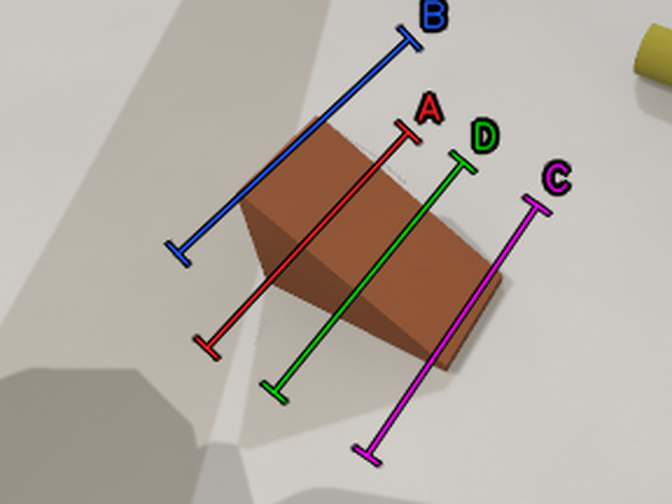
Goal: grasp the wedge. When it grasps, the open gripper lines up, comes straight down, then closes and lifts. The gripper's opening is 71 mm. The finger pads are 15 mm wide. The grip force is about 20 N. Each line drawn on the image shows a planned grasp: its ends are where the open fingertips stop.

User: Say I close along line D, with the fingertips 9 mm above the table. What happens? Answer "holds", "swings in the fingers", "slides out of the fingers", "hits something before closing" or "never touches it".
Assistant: holds
